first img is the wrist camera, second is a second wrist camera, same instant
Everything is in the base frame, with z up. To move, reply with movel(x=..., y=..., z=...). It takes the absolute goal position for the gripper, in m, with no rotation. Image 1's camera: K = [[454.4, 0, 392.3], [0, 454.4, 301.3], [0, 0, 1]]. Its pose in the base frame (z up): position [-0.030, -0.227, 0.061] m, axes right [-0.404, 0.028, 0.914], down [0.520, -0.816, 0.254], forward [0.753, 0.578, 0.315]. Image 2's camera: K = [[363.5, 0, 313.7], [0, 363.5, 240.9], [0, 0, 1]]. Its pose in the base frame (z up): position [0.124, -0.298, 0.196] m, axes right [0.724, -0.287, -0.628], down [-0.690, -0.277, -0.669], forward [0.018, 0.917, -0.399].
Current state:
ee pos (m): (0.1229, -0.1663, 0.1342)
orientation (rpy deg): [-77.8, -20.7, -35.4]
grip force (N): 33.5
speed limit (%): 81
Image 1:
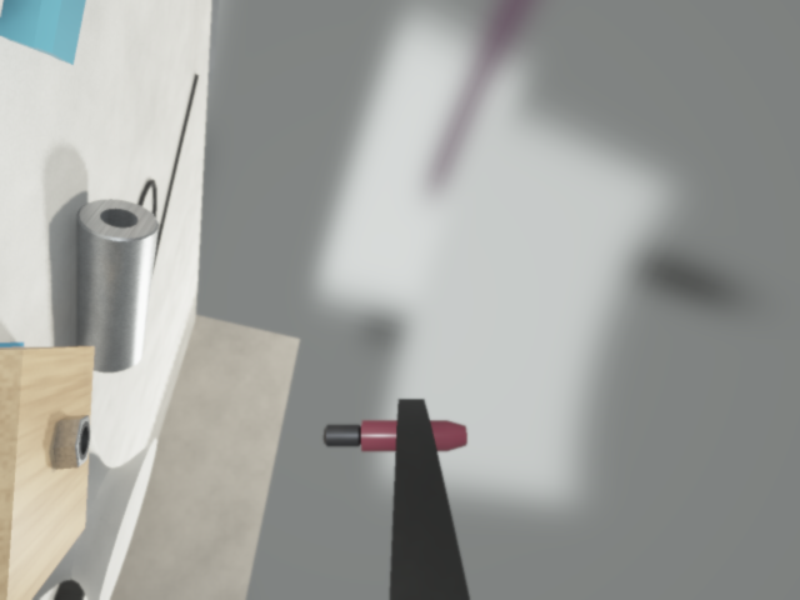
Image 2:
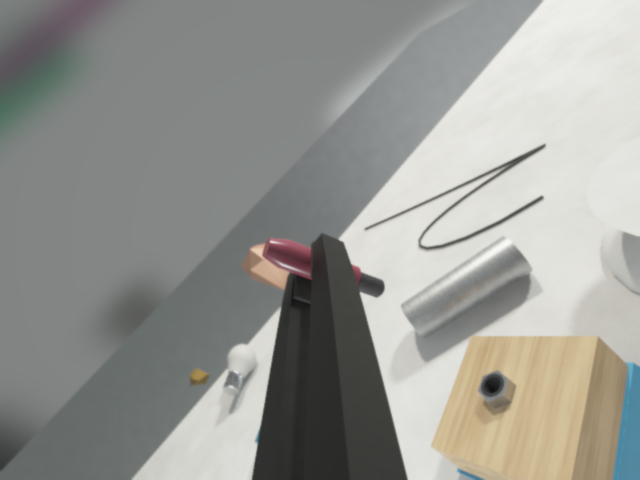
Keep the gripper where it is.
movel(x=0.1229, y=-0.1663, z=0.1342)
